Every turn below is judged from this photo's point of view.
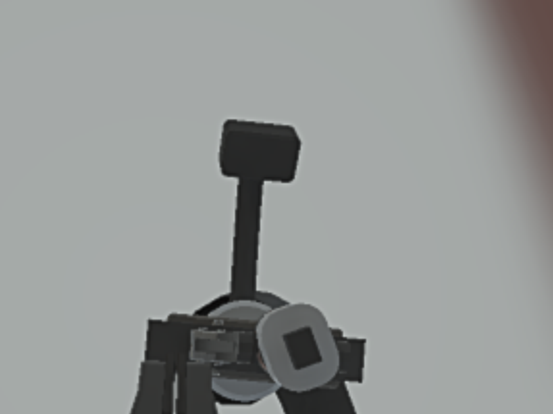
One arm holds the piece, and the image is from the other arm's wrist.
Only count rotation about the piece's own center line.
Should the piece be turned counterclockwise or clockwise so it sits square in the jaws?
clockwise
